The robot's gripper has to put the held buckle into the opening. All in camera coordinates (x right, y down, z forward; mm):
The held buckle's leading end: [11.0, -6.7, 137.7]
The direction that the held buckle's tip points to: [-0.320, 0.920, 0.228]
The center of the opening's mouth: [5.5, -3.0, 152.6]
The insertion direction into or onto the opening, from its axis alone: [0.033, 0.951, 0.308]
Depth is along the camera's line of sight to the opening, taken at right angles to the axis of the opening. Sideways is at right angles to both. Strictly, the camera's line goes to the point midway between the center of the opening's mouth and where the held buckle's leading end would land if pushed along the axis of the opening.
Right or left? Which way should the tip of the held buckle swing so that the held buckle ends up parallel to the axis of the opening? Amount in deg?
Right, 20°

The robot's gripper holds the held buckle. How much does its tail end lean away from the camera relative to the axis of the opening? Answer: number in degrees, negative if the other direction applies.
5

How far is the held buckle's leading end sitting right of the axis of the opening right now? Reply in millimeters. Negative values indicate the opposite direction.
6

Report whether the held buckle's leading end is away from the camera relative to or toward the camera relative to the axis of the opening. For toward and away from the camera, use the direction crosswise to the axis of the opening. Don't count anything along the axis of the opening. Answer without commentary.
Toward
